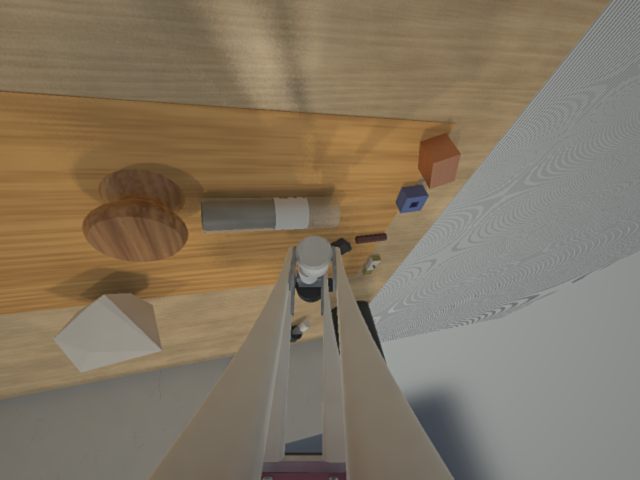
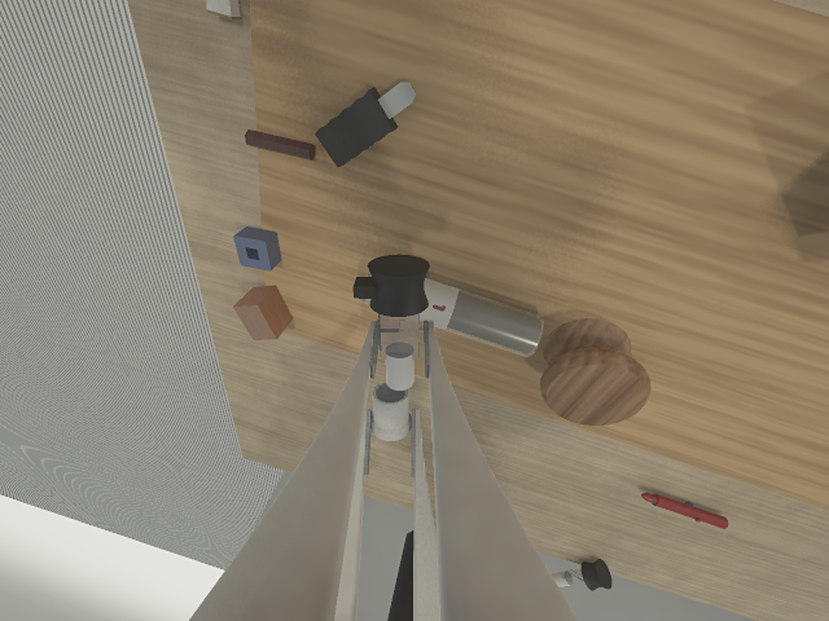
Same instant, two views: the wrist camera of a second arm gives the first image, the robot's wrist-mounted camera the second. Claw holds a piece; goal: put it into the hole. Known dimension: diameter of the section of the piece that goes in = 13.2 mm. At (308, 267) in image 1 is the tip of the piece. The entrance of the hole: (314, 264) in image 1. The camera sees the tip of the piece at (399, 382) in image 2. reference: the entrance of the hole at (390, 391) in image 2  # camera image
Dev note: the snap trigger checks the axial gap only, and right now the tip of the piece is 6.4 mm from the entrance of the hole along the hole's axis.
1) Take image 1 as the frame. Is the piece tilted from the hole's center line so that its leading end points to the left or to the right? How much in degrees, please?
0°
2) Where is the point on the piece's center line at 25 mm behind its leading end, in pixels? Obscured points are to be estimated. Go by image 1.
(309, 277)
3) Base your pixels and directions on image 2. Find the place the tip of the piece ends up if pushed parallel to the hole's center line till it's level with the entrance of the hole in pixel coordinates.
(400, 392)
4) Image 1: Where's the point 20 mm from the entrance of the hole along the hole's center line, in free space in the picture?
(315, 272)
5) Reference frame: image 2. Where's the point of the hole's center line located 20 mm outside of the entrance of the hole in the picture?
(389, 358)
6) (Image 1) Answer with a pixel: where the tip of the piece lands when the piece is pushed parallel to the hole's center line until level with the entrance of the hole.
(307, 264)
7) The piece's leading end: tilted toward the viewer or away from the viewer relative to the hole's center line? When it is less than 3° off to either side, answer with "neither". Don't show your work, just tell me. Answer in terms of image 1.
neither
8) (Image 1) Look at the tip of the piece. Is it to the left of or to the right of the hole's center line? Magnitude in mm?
4.6 mm left
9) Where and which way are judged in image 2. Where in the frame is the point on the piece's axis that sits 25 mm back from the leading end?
(399, 338)
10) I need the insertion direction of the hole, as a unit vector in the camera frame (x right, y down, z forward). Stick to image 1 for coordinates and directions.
[0.01, -0.37, -0.93]
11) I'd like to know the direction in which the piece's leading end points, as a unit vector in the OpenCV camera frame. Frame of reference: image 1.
[0.01, -0.37, -0.93]
